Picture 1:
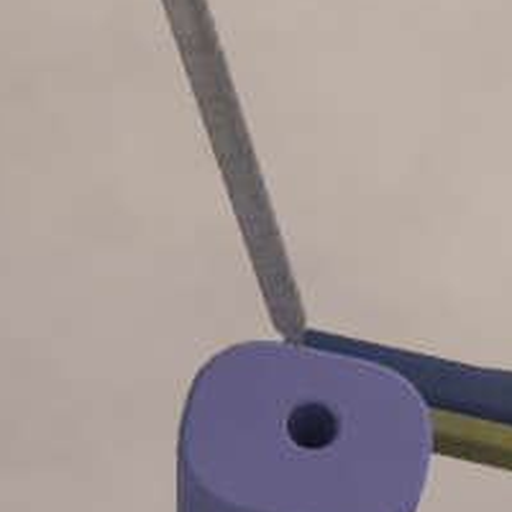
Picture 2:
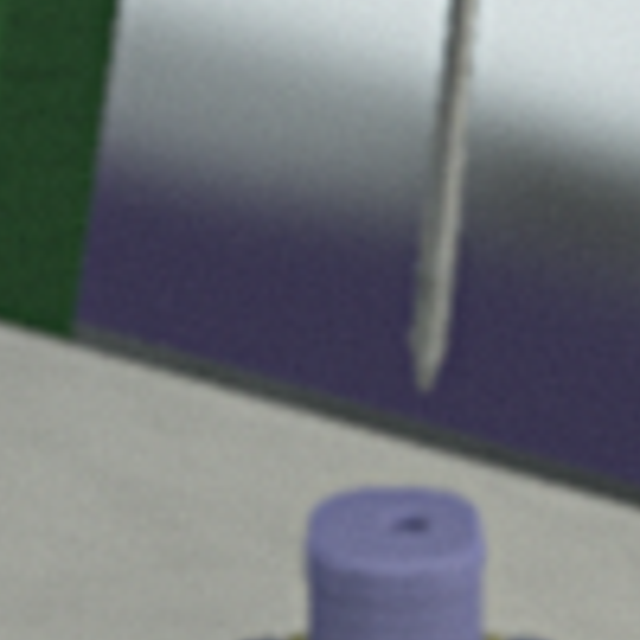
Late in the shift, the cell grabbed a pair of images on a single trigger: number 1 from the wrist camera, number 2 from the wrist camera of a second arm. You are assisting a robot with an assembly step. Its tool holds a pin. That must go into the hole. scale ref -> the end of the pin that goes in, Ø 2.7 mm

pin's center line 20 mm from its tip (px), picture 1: [249, 196]
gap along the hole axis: 11.3 mm
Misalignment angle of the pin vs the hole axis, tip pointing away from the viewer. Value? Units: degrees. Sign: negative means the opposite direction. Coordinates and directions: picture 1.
-7.2
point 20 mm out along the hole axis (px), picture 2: [405, 295]
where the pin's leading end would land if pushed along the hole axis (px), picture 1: [291, 401]
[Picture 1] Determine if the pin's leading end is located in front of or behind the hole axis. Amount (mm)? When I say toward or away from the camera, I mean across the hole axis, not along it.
1.8 mm behind
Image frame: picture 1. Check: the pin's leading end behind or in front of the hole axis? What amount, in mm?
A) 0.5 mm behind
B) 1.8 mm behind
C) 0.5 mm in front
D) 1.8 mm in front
B
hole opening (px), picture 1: [312, 424]
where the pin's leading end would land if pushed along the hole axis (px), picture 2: [423, 514]
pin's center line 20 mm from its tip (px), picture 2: [448, 149]
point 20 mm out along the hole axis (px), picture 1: [328, 326]
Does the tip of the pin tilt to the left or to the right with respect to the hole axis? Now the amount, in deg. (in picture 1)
14.2 degrees right
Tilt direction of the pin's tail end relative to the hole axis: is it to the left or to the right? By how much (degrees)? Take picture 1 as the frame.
14.2 degrees left
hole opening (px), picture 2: [405, 522]
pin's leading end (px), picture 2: [423, 391]
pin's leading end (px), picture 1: [298, 347]
